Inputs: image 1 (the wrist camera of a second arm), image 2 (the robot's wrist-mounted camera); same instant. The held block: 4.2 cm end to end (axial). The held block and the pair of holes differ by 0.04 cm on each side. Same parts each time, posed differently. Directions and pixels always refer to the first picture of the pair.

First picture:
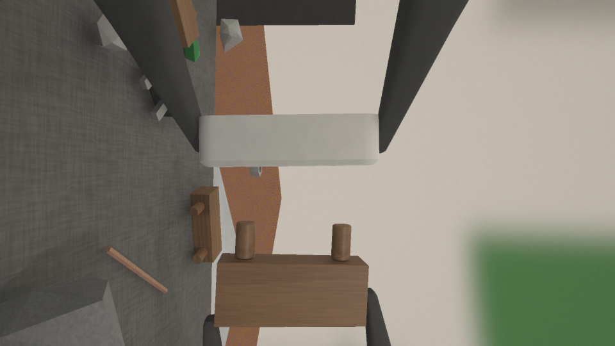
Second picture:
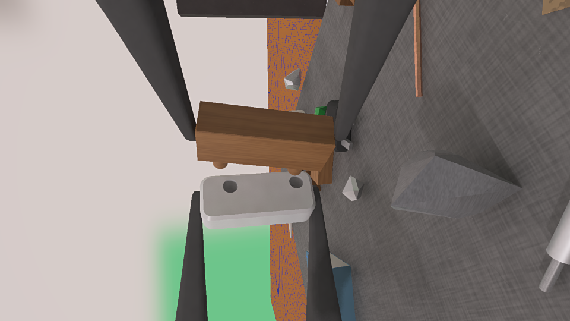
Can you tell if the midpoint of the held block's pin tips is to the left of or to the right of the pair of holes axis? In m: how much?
Right, 0.0052 m
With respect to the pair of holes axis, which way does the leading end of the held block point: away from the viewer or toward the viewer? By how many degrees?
0 degrees
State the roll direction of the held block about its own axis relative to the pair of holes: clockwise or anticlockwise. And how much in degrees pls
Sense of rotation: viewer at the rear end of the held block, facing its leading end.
Clockwise, 8 degrees
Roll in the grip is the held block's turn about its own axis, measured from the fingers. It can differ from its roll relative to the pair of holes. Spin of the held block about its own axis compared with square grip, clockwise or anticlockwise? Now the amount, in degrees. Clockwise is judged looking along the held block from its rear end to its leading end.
Clockwise, 1 degree
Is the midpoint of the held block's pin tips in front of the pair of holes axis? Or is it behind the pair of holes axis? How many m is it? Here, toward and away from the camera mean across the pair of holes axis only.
In front, 0.0007 m
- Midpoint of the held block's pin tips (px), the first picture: (294, 223)

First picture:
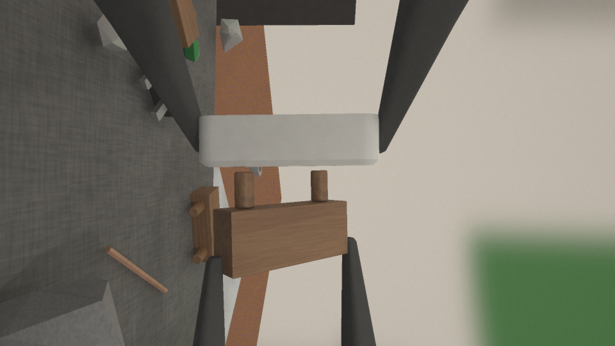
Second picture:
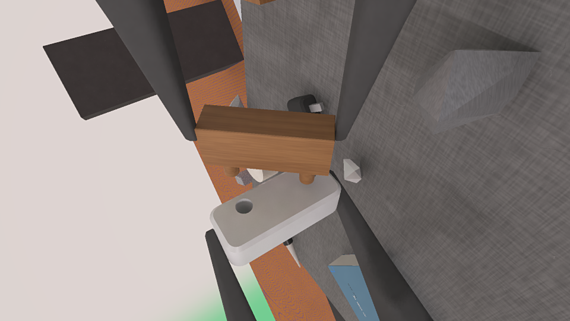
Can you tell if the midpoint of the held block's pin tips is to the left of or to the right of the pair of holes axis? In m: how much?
Right, 0.0009 m
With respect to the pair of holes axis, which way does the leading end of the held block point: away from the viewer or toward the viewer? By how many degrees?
0 degrees
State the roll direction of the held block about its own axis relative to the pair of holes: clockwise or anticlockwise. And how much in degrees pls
Clockwise, 39 degrees
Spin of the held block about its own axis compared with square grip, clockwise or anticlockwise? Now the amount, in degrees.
Clockwise, 7 degrees
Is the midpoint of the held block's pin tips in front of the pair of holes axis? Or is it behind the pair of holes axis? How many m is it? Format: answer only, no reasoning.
Behind, 0.0088 m
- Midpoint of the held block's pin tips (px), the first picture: (284, 170)
